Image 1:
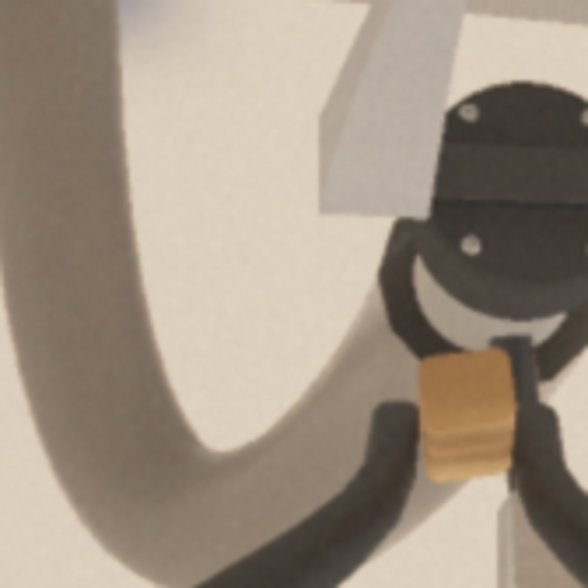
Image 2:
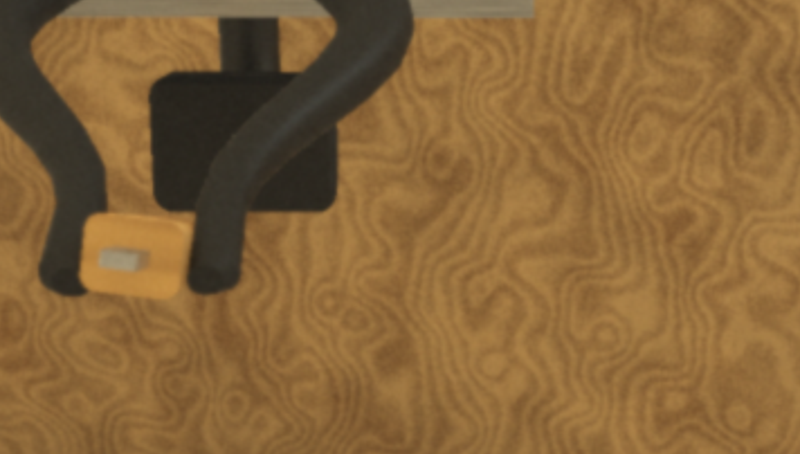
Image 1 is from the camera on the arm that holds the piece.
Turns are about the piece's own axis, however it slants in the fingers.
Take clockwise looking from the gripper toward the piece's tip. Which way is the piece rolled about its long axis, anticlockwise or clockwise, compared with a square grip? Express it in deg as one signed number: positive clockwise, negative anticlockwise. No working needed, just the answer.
-8.4
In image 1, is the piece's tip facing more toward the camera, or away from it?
away
